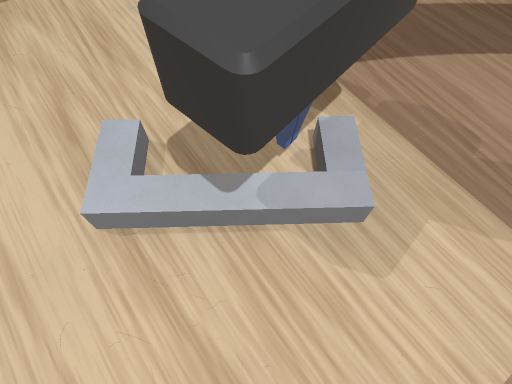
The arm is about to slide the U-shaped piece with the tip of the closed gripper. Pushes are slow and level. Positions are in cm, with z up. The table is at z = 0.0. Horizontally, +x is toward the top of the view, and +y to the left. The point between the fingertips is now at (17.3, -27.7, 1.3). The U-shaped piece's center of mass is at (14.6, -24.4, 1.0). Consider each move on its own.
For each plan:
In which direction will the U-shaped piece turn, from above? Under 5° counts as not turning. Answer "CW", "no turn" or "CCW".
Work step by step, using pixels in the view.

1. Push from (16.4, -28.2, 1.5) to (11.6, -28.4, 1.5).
Center of mass: (230, 183)
Path: (297, 152) to (306, 230)
Looking along the push, its line passes 3.9 cm left of the center of mass.
Pushing on the left turns it clockwise.
Answer: CW

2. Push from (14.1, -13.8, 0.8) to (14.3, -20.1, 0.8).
Center of mass: (230, 183)
Path: (41, 191) to (155, 188)
Looking along the push, its line passes 0.1 cm right of the center of mass.
That leaves almost no lever to turn it.
Answer: no turn

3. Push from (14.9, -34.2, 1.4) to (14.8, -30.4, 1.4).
Center of mass: (230, 183)
Path: (404, 176) to (336, 177)
The line of the push goes through the center of mass.
That leaves almost no lever to turn it.
Answer: no turn

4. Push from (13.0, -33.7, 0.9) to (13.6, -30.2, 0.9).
Center of mass: (230, 183)
Path: (398, 210) to (334, 200)
The line of the push goes through the center of mass.
That leaves almost no lever to turn it.
Answer: no turn

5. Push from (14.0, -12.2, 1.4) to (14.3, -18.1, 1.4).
Center of mass: (230, 183)
Path: (3, 186) to (114, 183)
The line of the push goes through the center of mass.
That leaves almost no lever to turn it.
Answer: no turn

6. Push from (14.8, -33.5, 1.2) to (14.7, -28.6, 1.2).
Center of mass: (230, 183)
Path: (391, 180) to (304, 180)
Looking along the push, its line passes 0.1 cm right of the center of mass.
That leaves almost no lever to turn it.
Answer: no turn
